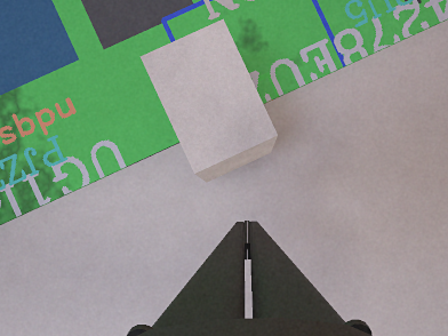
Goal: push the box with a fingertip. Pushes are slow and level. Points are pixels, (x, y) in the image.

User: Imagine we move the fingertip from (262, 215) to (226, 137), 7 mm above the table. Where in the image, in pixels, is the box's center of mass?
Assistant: (213, 111)

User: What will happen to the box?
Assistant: It slides along with almost no turn.
